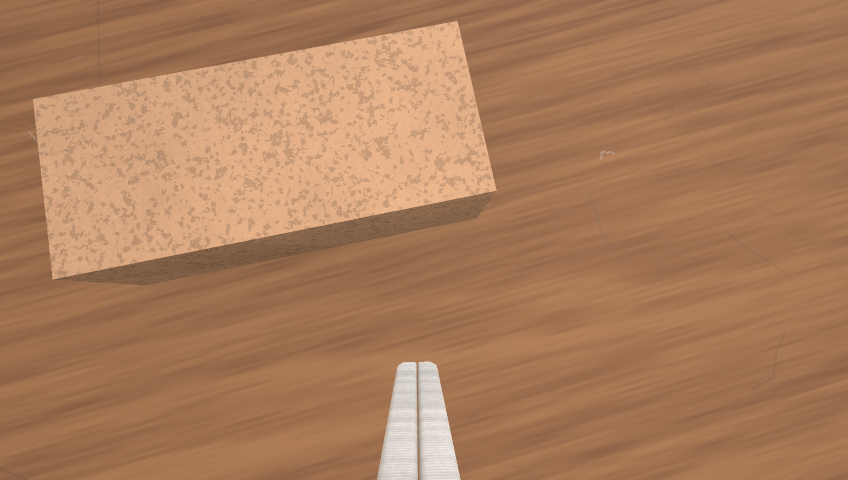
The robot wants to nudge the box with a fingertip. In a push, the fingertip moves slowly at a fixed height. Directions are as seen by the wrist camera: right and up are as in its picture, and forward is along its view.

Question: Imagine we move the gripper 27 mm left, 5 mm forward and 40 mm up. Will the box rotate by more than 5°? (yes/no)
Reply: no

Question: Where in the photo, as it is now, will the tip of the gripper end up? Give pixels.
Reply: (291, 185)

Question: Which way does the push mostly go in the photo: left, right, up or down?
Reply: up
